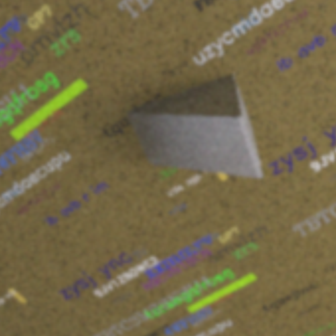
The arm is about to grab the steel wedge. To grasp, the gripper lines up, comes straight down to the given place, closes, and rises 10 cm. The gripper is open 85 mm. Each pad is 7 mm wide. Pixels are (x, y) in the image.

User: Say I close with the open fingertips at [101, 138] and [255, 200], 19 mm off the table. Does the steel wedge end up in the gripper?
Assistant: No.
